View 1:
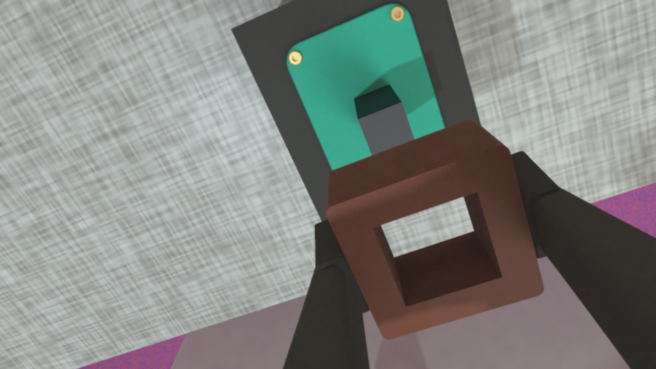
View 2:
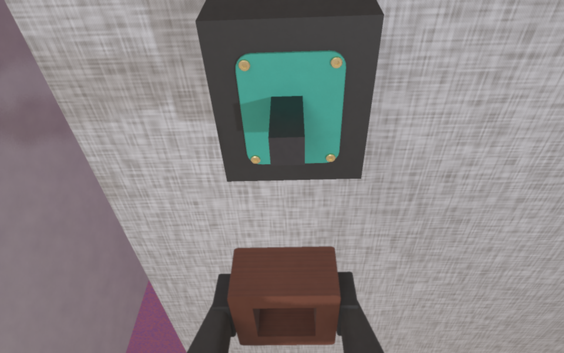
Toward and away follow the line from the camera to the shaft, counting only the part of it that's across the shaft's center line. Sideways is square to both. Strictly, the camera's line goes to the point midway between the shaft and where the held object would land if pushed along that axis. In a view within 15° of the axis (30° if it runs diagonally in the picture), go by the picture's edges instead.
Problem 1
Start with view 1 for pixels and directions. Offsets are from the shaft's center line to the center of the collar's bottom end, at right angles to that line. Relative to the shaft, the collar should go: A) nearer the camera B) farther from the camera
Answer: B
